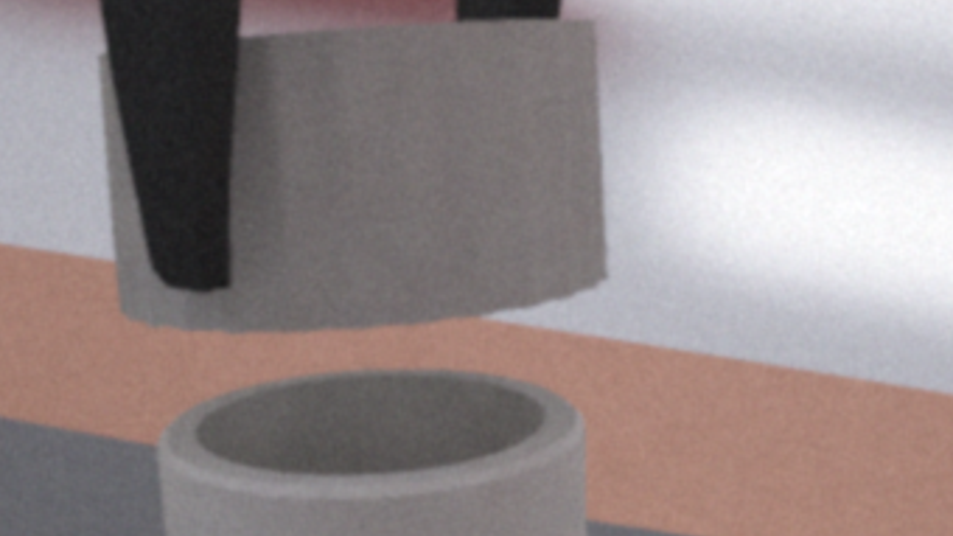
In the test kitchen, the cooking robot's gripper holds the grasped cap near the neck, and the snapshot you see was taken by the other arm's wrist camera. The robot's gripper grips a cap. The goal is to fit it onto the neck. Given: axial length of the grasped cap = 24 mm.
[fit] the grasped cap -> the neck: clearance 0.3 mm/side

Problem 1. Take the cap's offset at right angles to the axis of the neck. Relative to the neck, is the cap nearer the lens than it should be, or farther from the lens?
Farther

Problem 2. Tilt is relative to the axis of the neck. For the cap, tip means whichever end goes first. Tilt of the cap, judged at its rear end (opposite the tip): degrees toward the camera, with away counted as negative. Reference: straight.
-2.7°

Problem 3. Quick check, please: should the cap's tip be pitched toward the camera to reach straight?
No

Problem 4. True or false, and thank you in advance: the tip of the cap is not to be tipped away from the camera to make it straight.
False
